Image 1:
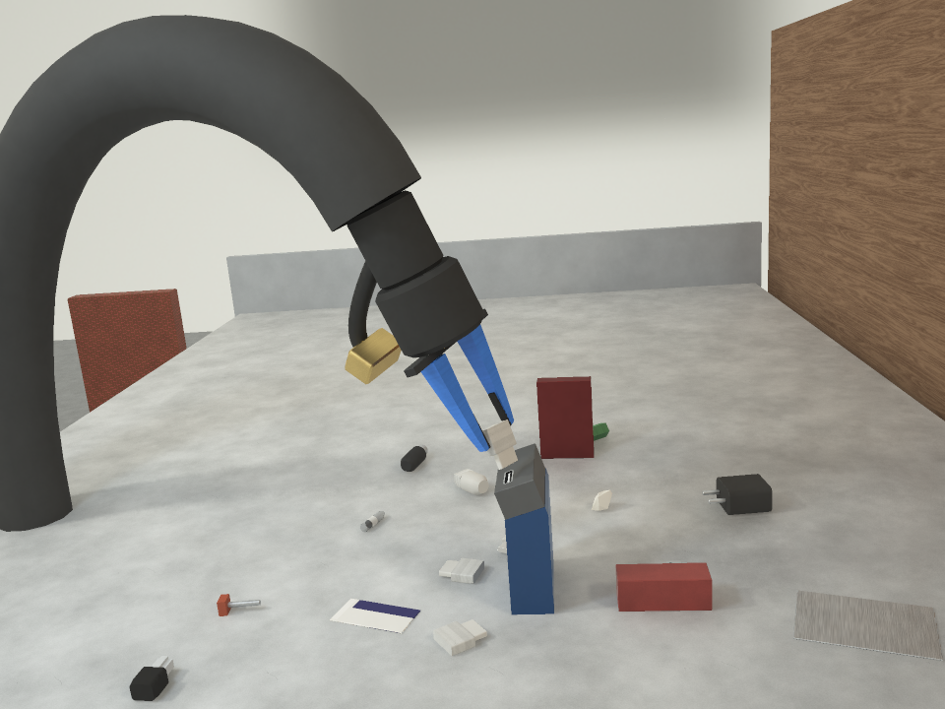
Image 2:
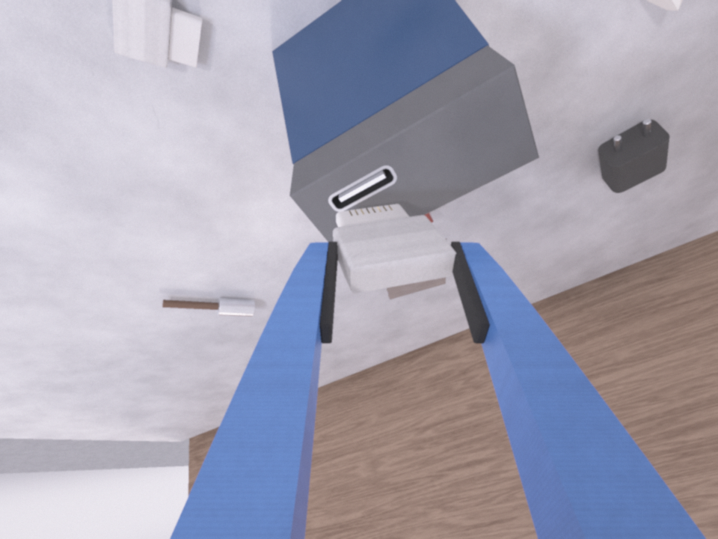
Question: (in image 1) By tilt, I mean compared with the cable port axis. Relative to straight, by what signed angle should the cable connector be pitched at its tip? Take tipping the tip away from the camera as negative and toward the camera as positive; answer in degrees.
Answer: -12°
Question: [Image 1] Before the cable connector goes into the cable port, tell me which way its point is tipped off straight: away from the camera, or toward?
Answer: Toward
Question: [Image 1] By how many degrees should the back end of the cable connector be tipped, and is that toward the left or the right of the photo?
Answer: 2°, toward the left.
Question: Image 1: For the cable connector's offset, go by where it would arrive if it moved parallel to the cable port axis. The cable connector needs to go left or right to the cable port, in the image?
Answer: Left
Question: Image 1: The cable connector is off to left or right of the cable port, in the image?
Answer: Right
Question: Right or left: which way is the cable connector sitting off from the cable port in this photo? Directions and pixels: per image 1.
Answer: right
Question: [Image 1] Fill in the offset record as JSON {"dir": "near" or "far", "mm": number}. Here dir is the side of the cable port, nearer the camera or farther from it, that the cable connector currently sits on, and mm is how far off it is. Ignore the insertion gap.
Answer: {"dir": "near", "mm": 1.2}
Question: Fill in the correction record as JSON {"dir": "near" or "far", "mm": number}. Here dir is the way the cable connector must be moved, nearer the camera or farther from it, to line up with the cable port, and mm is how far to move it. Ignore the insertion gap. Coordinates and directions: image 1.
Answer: {"dir": "far", "mm": 1.2}
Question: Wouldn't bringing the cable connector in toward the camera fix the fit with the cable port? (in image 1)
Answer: No
